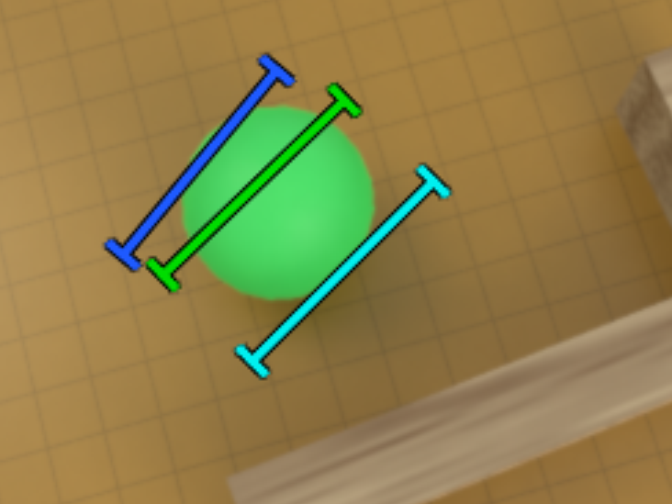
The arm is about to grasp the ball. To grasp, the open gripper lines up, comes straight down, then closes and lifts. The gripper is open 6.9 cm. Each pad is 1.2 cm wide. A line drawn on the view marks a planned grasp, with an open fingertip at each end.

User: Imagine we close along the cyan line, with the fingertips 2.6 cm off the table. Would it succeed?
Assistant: No.
